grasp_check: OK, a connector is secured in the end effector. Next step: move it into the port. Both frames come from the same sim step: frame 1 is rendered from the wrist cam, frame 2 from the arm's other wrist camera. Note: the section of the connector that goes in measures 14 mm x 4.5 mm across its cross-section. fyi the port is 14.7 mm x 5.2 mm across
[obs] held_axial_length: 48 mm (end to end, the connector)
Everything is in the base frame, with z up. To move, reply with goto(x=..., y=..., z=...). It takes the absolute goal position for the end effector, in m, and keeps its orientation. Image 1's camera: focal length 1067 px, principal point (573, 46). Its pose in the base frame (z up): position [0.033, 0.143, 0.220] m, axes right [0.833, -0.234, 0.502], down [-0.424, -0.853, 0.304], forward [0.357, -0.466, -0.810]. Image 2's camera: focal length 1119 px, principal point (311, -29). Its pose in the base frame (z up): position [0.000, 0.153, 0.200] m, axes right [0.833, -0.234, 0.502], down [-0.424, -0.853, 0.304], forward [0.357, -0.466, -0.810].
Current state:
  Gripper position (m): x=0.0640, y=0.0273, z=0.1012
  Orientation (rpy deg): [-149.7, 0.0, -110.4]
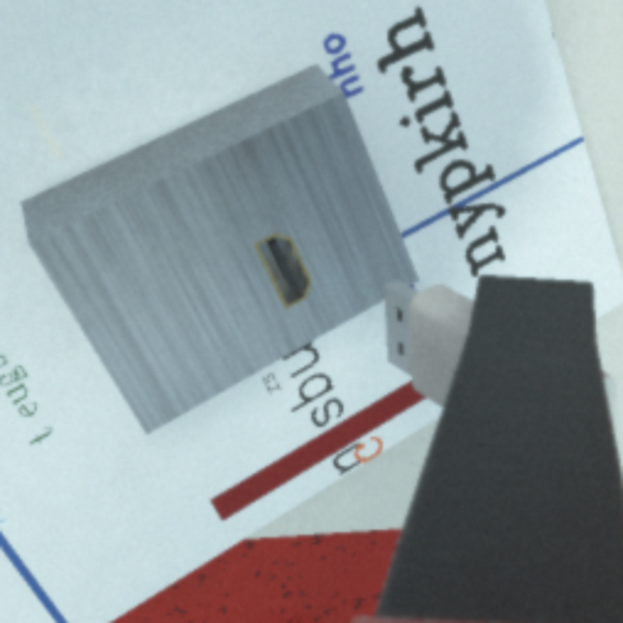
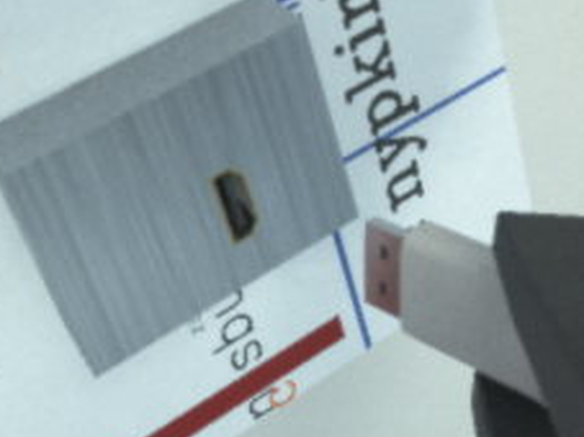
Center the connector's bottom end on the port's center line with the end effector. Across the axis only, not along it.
goto(x=0.0528, y=0.0295, z=0.1012)
